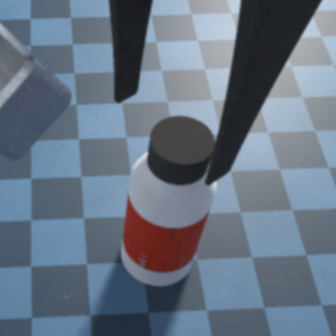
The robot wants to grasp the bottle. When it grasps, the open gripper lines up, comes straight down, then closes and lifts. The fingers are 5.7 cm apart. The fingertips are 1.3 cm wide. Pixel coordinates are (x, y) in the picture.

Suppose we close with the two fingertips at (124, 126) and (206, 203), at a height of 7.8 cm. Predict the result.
It's held firmly, and lifts cleanly.
